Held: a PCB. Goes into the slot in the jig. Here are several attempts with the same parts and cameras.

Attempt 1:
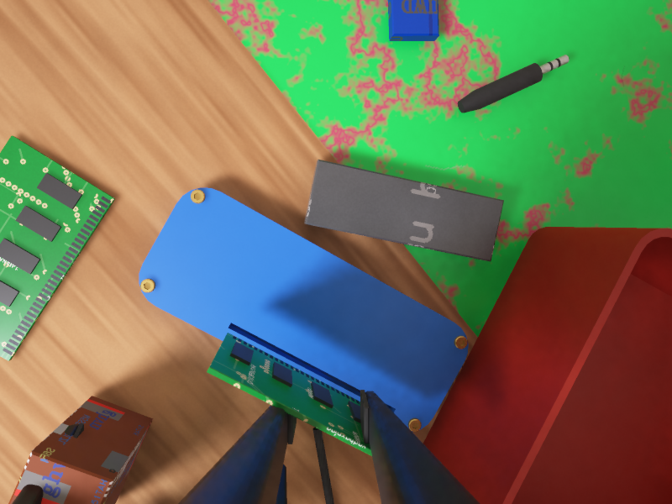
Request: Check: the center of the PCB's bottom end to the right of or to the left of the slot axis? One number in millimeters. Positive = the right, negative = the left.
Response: 0
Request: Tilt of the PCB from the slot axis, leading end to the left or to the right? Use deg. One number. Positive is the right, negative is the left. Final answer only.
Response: 0
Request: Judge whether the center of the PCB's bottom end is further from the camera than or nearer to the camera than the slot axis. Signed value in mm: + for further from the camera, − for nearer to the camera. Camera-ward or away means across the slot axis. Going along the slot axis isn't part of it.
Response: 0
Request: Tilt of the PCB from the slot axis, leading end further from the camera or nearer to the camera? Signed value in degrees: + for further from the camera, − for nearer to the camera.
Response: 0

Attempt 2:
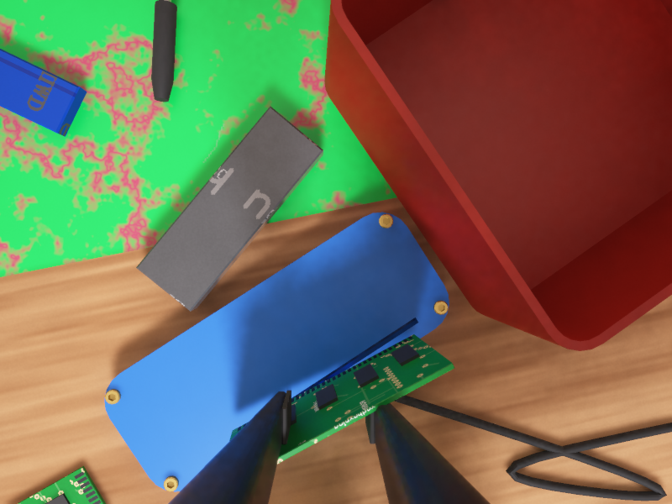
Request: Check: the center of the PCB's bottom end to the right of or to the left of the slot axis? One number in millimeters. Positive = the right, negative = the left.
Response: -3
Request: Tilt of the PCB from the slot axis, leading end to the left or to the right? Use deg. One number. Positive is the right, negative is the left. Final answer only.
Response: -3
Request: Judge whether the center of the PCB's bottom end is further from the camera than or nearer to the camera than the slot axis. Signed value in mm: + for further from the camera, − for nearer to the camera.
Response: 2
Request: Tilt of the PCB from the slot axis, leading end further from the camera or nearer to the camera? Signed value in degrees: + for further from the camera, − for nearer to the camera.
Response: -1

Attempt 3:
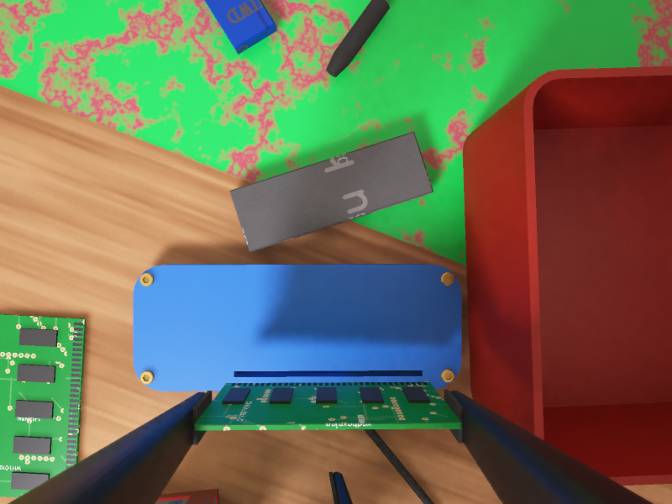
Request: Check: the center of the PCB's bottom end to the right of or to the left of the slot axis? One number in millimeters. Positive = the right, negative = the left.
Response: 0
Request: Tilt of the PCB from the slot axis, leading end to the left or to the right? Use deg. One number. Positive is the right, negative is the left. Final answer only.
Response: 0
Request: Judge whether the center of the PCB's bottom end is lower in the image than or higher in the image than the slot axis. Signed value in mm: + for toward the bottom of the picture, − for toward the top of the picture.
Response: 0
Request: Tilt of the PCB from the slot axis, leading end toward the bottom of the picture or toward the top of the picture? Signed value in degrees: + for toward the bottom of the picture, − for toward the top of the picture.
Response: 0
